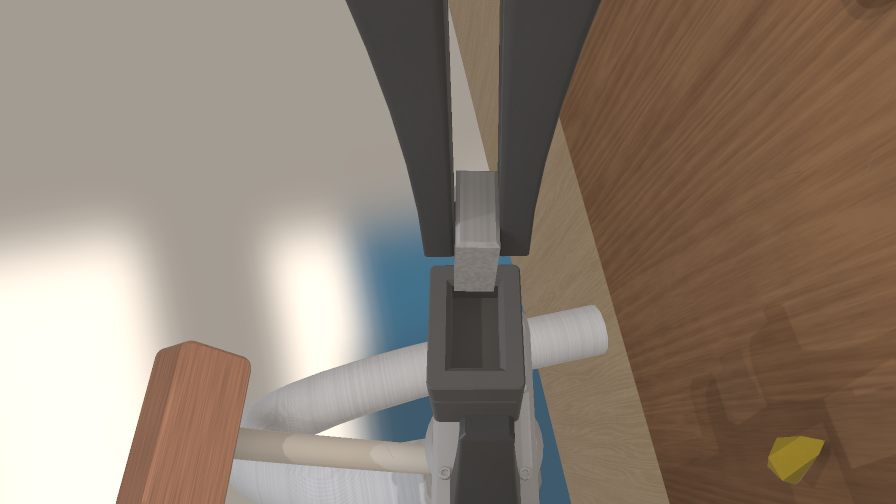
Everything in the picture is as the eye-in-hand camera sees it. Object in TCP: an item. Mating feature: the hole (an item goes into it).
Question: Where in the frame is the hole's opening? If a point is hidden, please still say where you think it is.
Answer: [475, 323]
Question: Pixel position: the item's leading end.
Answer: [473, 256]
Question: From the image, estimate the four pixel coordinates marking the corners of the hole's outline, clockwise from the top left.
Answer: [451, 283], [498, 283], [500, 365], [450, 366]
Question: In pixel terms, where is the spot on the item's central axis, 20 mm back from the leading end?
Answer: [477, 209]
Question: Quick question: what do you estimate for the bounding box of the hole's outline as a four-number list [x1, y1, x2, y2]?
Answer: [450, 283, 500, 366]
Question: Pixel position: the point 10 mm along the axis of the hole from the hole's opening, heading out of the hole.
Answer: [474, 306]
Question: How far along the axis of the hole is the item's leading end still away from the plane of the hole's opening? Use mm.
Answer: 17.7 mm
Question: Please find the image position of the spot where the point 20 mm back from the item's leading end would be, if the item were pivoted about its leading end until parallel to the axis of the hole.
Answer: [472, 208]
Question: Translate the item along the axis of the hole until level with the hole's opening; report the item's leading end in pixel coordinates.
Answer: [473, 290]
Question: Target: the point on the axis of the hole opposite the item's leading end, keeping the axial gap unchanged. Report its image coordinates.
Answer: [474, 291]
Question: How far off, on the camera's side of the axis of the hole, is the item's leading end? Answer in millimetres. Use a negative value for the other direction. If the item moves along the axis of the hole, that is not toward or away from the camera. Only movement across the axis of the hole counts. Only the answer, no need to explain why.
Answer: -9.4
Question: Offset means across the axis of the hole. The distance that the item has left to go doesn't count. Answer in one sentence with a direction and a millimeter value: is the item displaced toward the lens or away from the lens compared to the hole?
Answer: It is displaced 9.4 mm away from the lens.
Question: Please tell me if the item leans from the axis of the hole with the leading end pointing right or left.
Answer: Left
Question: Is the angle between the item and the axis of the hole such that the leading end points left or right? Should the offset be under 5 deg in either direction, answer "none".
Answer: none
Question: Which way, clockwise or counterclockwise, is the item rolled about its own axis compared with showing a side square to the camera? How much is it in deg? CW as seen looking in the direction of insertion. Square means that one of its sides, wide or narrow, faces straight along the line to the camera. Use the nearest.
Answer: Counterclockwise, 5 deg
